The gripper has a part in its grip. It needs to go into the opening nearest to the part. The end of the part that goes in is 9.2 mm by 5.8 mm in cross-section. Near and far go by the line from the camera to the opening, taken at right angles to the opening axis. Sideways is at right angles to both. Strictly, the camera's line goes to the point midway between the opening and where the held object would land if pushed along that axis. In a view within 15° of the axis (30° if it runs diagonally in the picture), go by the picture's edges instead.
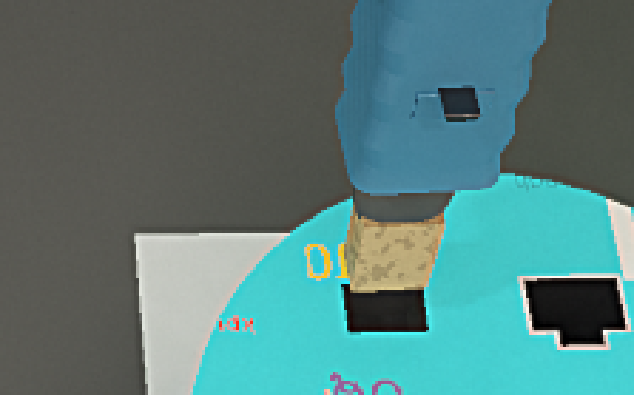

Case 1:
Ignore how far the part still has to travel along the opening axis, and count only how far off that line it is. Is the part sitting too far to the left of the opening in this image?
Yes

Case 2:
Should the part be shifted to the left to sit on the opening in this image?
No

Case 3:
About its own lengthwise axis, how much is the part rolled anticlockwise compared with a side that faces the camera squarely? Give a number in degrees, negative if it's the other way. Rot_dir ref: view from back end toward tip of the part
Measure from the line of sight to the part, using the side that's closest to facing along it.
20.1

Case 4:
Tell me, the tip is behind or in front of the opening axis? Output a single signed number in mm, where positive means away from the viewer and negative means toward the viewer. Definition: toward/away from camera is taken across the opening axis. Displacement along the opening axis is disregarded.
0

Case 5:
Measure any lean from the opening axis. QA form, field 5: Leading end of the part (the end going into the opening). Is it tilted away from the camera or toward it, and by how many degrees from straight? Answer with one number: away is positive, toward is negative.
-6.8°

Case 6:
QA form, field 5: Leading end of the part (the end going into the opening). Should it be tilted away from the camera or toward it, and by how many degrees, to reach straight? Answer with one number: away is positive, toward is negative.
6.8°

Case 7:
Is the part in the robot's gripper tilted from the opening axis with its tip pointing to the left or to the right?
Right

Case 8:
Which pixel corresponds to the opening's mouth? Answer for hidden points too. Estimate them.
(385, 307)

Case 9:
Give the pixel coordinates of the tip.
(384, 272)

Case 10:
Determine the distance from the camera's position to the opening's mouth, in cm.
16.4 cm

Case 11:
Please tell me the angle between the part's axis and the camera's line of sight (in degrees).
42.9

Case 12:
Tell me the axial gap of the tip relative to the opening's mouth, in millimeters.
6

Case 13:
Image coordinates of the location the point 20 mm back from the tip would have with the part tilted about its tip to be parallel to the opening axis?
(430, 165)

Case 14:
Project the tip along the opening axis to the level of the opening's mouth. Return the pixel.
(372, 299)

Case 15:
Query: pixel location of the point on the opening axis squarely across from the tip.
(397, 281)
